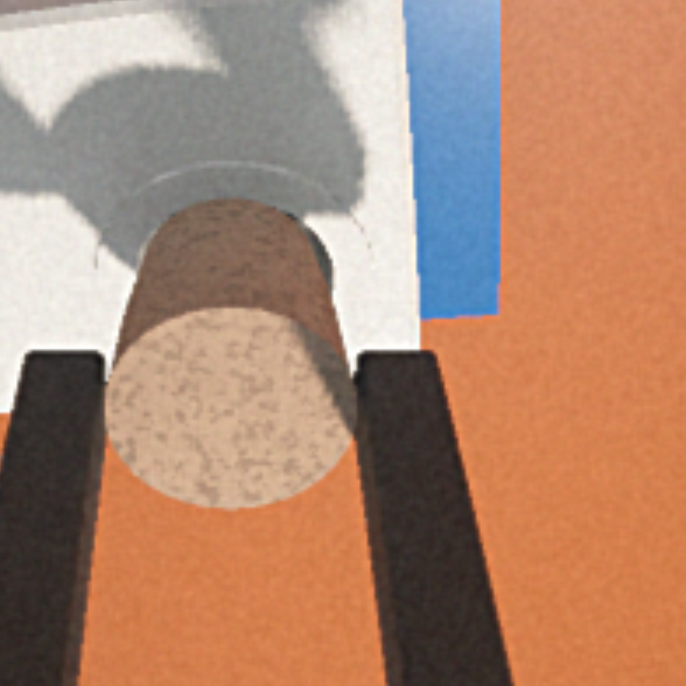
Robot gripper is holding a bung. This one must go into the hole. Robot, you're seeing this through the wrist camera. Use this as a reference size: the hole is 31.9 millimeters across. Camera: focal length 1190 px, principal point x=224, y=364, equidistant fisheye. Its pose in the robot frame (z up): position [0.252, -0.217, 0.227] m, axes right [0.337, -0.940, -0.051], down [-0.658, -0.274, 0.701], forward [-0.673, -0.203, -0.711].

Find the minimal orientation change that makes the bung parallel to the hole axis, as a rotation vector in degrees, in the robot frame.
[0, -10, 0]
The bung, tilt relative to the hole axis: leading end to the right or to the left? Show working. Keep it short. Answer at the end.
Leading end at x=229, y=275
30 mm back along its center line: x=230, y=391
If it were straight, that would be at x=219, y=417
The difference has a component of 9.4 px to the right
At about 7.41 px/mm, that's 9.4 / 7.41 = 1.3 mm
Its rear end leans asin(1.3 / 30) = 2° that way, so its leading end points to the left
Final answer: Left
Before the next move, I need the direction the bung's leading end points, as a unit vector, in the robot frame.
[-0.17, -0.01, -0.99]
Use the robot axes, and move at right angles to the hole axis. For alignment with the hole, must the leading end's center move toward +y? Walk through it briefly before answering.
Move to the right ≈ 0.8 mm, along [0.29, -0.96, 0.00]
Move away from the viewer ≈ 4.5 mm, along [-0.96, -0.29, 0.00]
y: 0.8 × -0.96 + 4.5 × -0.29 = -2.1 mm
Final answer: No
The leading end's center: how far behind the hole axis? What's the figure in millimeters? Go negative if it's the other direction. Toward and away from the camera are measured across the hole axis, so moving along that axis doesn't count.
-4.5
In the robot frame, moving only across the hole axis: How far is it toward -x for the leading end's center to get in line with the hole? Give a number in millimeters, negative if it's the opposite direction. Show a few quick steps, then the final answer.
Move to the right ≈ 0.8 mm, along [0.29, -0.96, 0.00]
Move away from the viewer ≈ 4.5 mm, along [-0.96, -0.29, 0.00]
x: 0.8 × 0.29 + 4.5 × -0.96 = -4.1 mm
Final answer: 4.1
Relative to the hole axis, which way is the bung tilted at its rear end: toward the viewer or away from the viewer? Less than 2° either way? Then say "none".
Toward
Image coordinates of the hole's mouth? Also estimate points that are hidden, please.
x=234, y=279
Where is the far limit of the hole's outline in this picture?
x=229, y=351
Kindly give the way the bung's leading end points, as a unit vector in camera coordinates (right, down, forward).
[0.00, -0.58, 0.81]
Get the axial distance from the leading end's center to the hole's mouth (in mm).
4.3 mm
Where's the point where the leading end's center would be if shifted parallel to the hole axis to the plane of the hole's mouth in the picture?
x=231, y=257
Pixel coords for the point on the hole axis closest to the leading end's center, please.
x=233, y=297
